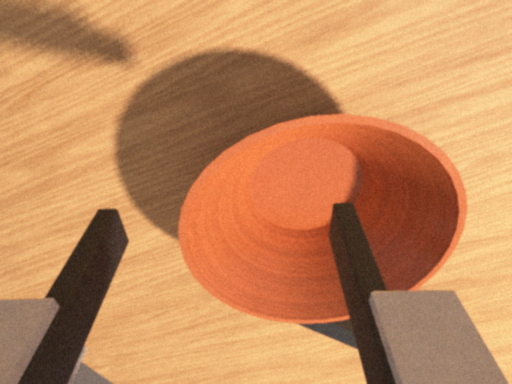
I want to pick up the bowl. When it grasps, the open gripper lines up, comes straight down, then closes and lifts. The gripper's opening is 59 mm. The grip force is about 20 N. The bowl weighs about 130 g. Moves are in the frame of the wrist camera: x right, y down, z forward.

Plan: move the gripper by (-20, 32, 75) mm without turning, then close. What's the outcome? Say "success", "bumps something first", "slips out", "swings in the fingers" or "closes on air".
closes on air

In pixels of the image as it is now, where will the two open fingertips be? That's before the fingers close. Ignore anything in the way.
(144, 271) and (258, 268)
